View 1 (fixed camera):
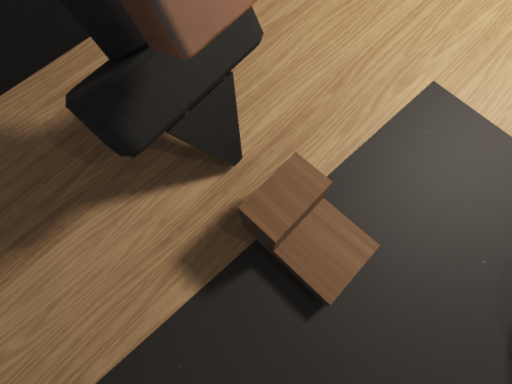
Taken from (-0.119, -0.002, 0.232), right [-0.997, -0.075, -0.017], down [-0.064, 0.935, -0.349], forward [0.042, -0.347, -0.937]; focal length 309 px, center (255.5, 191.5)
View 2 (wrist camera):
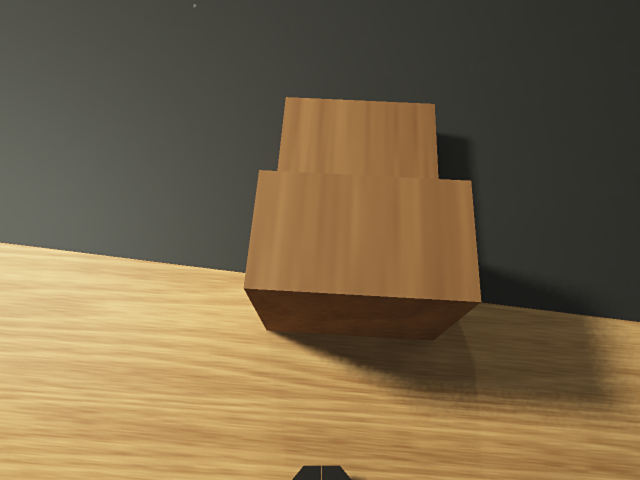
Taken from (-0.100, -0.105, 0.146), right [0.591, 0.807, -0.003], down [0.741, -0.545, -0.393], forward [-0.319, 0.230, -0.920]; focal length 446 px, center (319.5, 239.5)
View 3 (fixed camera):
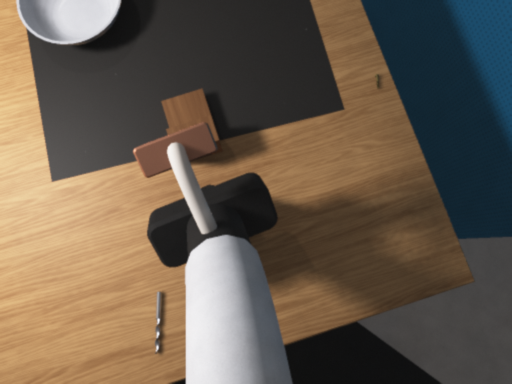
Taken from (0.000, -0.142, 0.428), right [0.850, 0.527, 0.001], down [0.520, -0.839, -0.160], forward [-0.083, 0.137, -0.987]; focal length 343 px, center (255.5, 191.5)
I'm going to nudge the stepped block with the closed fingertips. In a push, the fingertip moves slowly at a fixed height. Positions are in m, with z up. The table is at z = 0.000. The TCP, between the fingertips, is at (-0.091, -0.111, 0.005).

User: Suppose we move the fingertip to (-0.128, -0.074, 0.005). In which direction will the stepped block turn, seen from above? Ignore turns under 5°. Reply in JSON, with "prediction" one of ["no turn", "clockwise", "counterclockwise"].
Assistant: {"prediction": "no turn"}

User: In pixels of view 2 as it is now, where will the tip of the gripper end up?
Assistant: (348, 294)

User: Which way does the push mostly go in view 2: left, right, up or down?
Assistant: up

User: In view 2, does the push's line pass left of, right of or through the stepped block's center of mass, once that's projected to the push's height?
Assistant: Through it
